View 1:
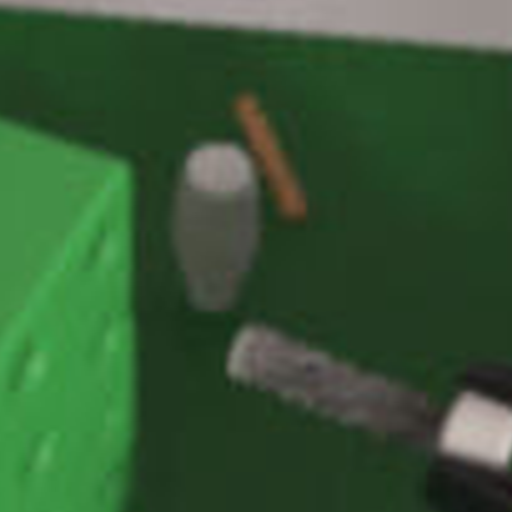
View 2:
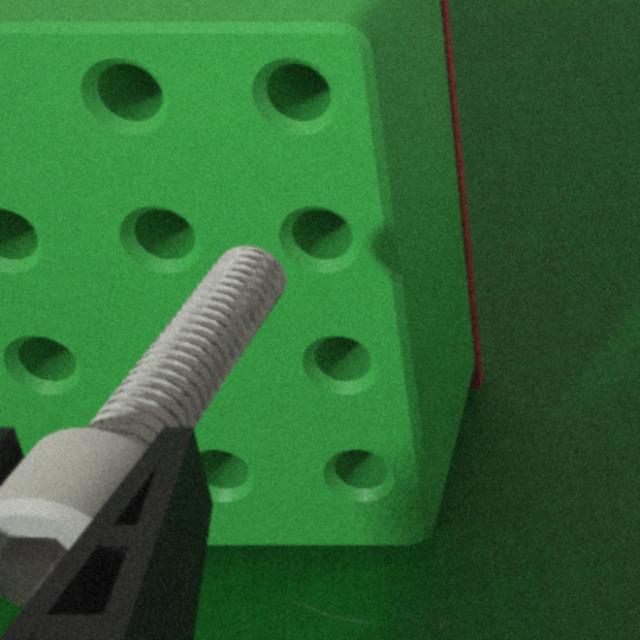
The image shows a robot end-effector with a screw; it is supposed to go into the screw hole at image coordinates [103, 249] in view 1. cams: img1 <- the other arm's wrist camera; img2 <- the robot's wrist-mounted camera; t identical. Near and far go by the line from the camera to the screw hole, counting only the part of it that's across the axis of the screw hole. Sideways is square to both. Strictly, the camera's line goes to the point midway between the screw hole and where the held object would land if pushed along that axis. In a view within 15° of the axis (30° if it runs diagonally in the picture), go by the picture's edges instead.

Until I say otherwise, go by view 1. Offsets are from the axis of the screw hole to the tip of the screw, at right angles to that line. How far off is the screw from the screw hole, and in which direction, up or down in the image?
9 mm down
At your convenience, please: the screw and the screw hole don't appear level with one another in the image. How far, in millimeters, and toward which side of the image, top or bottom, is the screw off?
Toward the bottom, 9 mm
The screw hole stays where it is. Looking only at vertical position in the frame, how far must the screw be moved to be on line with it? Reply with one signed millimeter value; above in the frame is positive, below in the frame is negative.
+9 mm
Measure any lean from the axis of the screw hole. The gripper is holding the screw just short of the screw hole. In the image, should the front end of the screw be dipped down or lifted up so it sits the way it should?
down
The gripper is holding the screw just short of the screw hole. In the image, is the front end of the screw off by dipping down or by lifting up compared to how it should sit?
up
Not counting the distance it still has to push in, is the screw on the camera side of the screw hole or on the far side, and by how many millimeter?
On the far side, 15 mm.
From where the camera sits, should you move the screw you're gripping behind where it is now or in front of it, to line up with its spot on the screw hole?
In front
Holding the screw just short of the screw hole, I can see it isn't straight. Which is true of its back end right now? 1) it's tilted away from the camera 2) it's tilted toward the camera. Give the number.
2
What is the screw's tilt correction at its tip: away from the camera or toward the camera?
The tip needs 2.2° toward the camera.
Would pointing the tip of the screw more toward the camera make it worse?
No
